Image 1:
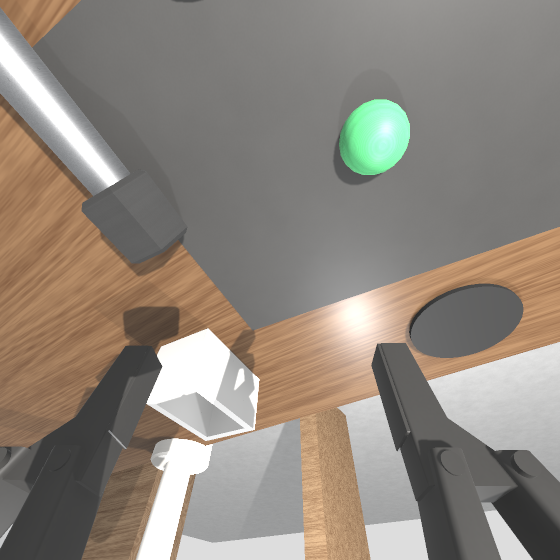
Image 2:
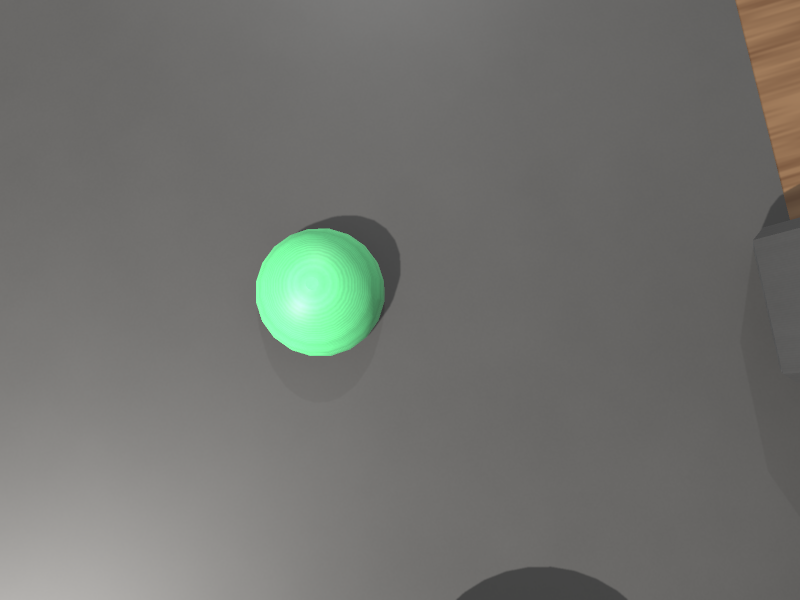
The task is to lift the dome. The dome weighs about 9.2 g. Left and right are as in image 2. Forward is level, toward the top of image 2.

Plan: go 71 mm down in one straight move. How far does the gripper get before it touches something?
All the way
